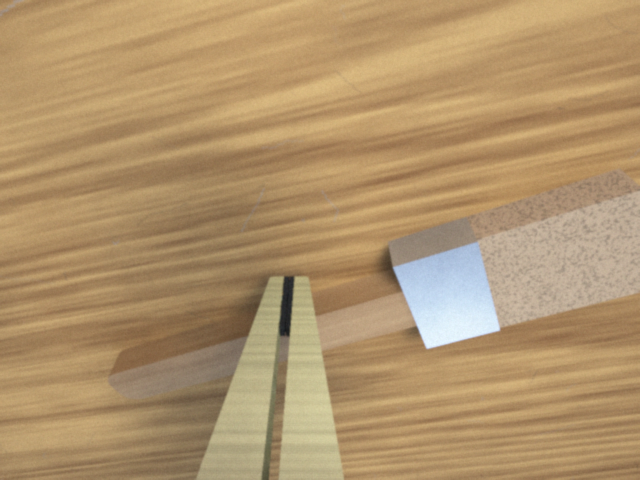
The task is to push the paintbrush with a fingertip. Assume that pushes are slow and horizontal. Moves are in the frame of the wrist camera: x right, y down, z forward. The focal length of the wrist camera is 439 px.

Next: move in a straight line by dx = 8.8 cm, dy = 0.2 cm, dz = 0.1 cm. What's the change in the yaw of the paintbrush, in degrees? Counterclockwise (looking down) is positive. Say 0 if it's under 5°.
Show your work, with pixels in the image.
The push goes from [289, 280] to [552, 285].
In the image, it goes mostly right.
The center of mass is at [389, 302].
The push's line passes above the center of mass.
Pushing right, above the center of mass, turns it clockwise.
Answer: -16

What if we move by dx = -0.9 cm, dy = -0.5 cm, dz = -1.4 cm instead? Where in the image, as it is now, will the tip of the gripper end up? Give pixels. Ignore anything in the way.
[257, 266]

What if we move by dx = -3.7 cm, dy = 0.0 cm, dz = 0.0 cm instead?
[178, 280]

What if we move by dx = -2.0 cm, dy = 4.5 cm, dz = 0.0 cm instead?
[230, 414]
